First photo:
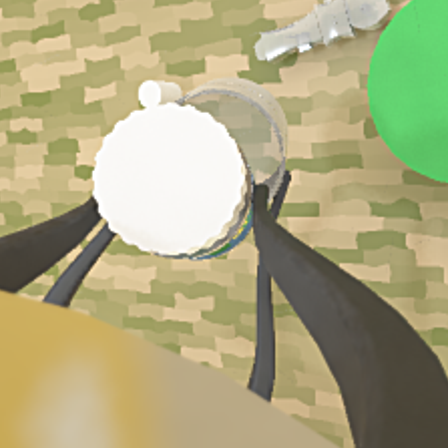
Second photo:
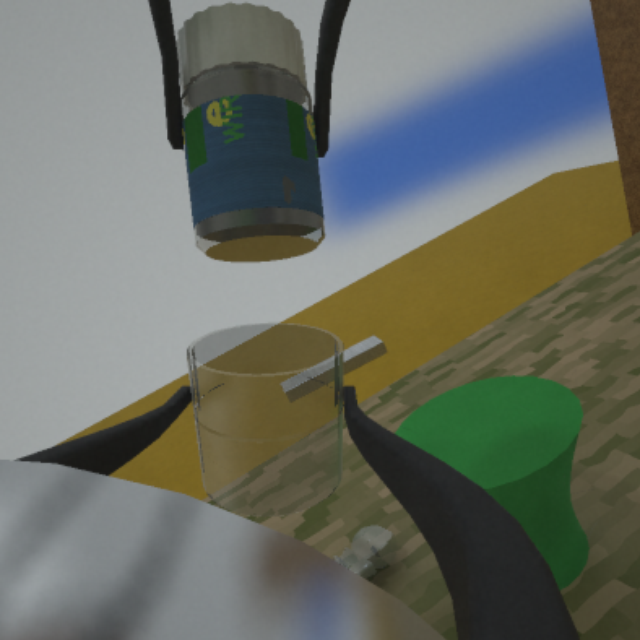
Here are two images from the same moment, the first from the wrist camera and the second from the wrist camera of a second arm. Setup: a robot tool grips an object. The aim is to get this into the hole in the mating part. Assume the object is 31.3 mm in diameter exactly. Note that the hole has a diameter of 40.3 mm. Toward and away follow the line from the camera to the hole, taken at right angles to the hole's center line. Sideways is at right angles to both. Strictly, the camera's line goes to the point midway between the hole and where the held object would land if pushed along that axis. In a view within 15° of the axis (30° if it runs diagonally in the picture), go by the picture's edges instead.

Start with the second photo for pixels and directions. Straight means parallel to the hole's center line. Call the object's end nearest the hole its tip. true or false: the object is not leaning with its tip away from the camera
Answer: true
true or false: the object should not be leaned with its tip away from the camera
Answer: false
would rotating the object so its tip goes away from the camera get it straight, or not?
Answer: yes
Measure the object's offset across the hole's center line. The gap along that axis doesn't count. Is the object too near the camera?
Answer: Yes
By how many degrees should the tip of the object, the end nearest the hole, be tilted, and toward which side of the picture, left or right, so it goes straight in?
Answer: 3° to the left
